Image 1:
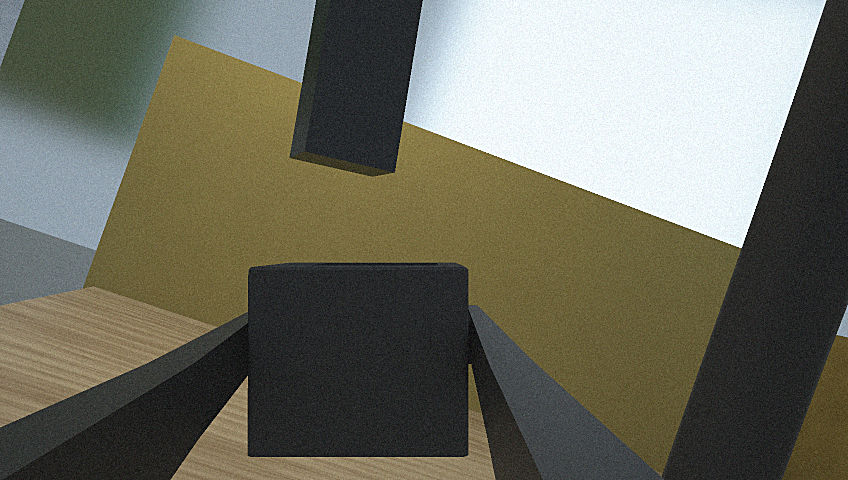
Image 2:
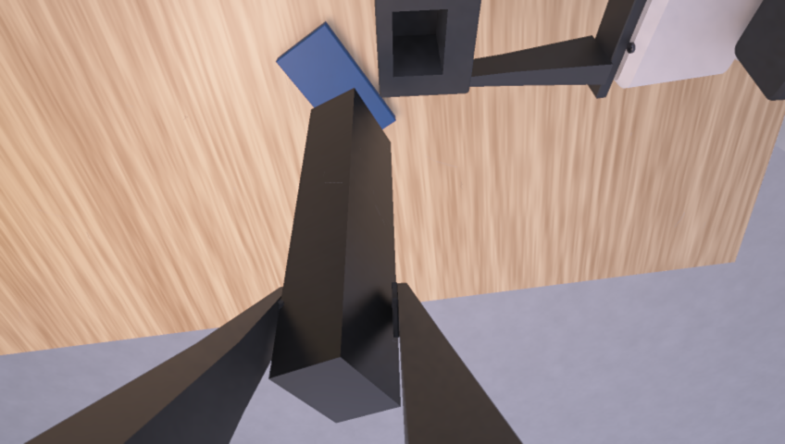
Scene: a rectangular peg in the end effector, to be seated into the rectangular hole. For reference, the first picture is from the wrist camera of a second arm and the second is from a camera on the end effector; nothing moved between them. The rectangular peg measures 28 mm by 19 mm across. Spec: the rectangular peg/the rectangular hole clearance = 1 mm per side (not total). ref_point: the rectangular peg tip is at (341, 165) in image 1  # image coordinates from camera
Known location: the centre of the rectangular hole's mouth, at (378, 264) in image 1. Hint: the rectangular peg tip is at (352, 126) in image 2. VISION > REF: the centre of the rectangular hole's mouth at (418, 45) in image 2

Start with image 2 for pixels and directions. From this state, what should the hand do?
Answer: Tilt the rectangular peg's tail end 9.1° away from the viewer, pivoting on its tip. Roll it 26.7° clockwise, as seen from its tail end. Move the rectangular peg 28 mm to the right and 13 mm toward the viewer. Then push it straight in.
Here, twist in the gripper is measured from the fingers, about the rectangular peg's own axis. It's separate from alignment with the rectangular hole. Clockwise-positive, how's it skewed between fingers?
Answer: -26.7°
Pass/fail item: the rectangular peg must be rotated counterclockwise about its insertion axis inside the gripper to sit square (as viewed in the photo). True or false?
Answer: False
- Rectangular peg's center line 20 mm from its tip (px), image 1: (351, 101)
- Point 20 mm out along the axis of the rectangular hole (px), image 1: (378, 185)
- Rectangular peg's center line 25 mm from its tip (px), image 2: (349, 167)
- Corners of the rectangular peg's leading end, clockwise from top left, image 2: (310, 109), (354, 87), (390, 142), (350, 160)
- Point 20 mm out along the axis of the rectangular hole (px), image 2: (423, 77)
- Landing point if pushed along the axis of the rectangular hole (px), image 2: (351, 76)
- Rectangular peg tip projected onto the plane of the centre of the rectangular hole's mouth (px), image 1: (341, 261)
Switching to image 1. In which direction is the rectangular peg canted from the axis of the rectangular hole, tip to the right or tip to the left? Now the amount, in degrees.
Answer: 9.1° left
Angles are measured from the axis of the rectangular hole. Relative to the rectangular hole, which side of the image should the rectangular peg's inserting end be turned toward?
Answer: Right
